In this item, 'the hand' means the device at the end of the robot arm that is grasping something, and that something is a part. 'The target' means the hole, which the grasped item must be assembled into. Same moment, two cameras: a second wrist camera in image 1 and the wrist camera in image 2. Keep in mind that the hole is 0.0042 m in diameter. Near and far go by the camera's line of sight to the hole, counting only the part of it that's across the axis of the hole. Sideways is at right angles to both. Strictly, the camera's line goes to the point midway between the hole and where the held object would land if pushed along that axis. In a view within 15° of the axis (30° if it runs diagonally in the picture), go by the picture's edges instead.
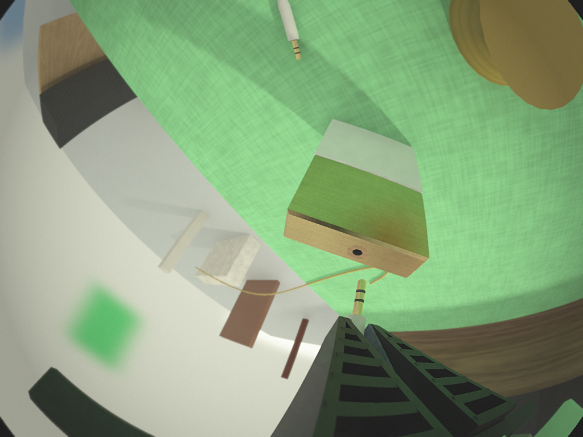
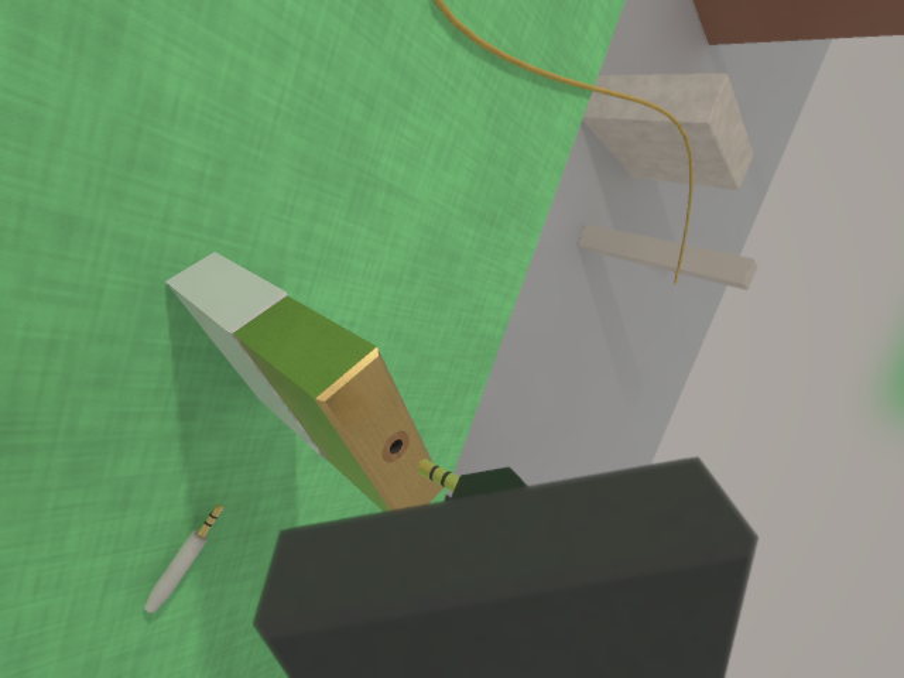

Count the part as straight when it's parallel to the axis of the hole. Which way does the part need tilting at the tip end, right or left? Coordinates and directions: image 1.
Right
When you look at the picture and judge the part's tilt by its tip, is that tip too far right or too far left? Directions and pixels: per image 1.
The tip is too far left.
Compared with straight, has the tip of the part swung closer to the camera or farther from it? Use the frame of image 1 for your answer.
closer
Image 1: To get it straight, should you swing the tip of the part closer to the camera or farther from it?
farther
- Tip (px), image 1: (362, 280)
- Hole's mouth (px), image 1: (357, 252)
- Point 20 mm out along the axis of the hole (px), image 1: (348, 297)
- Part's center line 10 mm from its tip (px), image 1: (358, 306)
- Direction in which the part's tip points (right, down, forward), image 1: [0.27, -0.79, 0.55]
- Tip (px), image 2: (421, 465)
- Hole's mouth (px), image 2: (396, 446)
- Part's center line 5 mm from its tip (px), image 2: (437, 474)
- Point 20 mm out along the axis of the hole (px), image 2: (451, 489)
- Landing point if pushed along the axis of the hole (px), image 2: (388, 440)
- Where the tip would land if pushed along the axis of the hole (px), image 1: (366, 254)
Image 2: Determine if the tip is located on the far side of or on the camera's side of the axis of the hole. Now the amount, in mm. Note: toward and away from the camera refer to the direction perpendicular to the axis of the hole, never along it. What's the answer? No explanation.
3.8 mm to the camera's side
